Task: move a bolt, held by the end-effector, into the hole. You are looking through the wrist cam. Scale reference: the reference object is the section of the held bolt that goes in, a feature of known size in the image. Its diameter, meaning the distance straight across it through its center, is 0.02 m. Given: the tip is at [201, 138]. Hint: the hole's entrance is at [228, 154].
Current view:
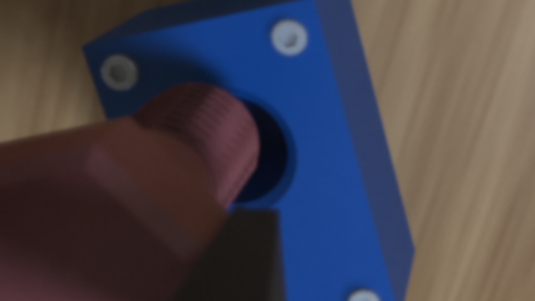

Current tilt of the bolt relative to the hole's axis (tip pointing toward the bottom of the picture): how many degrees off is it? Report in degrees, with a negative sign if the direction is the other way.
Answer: 0.0

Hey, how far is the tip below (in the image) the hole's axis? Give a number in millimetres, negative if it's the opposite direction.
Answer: -6

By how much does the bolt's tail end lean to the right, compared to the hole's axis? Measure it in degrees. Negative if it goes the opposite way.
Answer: 0.0

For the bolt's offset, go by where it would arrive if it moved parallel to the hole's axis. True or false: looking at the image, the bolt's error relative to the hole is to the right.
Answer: False

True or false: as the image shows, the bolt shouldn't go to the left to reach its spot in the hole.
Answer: True

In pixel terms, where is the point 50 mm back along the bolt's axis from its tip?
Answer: [93, 256]

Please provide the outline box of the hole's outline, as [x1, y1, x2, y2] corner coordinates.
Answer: [171, 98, 285, 207]

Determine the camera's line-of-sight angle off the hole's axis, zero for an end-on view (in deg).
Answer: 22.6°

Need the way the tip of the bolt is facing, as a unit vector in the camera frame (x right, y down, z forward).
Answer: [0.00, -0.35, 0.94]

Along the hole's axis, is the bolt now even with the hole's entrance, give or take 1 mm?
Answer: no

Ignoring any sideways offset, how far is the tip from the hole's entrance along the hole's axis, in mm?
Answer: 11 mm

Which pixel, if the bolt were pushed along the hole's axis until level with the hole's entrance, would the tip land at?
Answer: [217, 121]

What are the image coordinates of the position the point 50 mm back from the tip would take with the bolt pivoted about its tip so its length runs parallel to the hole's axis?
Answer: [93, 256]
